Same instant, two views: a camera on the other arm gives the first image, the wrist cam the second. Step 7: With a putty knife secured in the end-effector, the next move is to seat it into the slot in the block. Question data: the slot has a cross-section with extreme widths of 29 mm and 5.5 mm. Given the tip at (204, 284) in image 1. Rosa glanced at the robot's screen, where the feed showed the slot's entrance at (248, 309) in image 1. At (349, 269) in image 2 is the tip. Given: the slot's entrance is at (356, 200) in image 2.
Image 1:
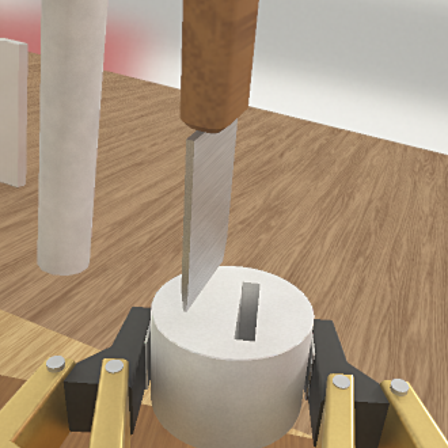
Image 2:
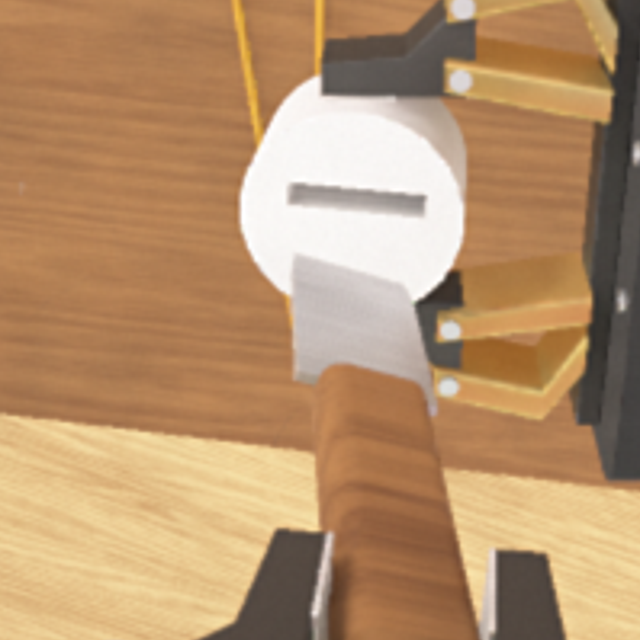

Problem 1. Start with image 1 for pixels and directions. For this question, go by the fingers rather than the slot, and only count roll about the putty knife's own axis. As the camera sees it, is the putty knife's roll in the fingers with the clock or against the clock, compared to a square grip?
with the clock

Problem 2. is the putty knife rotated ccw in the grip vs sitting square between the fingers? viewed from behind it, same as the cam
no
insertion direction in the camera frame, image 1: [-0.07, 0.92, 0.39]
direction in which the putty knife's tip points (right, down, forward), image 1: [-0.09, 0.84, 0.54]
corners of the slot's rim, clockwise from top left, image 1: (242, 281), (260, 283), (254, 341), (233, 339)

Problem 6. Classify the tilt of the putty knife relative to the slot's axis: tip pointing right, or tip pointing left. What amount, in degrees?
1° left
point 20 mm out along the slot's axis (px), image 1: (253, 247)

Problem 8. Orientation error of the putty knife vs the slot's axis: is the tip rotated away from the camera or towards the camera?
away

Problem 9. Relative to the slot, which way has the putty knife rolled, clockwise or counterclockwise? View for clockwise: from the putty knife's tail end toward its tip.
clockwise
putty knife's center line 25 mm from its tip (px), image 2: (357, 325)
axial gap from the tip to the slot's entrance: 6.6 mm
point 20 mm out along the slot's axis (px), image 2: (346, 240)
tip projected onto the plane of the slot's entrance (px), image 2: (352, 256)
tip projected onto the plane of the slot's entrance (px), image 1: (203, 304)
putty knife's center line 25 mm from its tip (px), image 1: (208, 210)

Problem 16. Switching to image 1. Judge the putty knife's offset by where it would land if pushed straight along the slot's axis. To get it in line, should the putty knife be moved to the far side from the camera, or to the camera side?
To the camera side, 1.0 mm.
